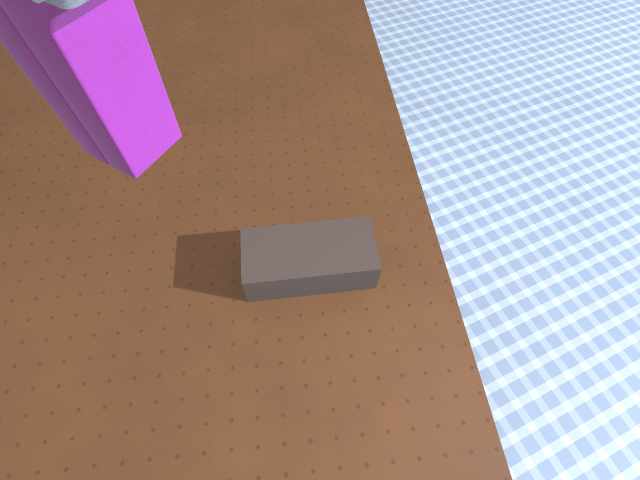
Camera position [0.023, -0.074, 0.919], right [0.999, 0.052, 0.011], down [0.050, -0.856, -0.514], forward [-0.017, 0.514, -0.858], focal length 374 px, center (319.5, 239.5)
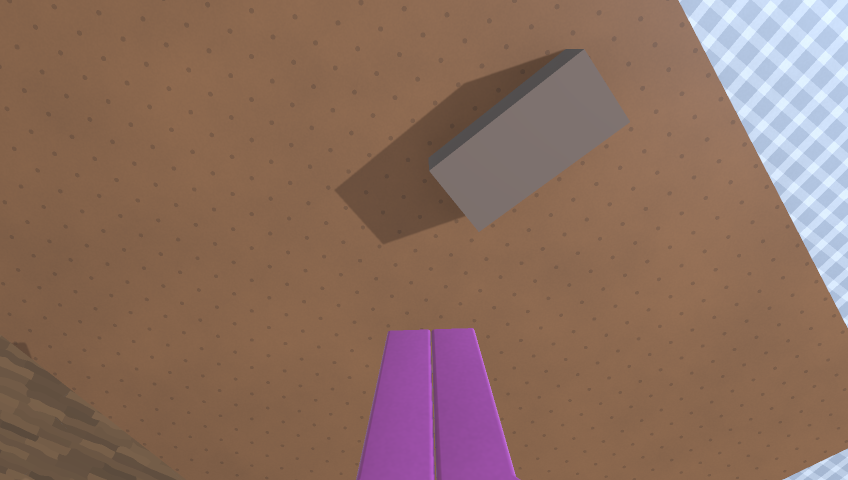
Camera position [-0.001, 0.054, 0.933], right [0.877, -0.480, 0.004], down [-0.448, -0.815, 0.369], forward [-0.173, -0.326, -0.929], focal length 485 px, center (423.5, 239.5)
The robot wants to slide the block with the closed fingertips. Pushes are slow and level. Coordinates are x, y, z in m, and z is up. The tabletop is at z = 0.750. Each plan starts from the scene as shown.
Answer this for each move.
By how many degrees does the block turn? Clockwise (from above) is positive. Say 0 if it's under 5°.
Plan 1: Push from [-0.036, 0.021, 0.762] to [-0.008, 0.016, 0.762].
0
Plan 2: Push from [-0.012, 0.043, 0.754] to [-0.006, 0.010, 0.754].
-32
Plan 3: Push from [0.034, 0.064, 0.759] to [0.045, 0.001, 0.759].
50
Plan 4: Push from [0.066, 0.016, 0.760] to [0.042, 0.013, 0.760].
0
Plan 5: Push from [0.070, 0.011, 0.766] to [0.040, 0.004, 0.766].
14
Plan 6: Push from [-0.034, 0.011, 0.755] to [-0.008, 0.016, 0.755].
13
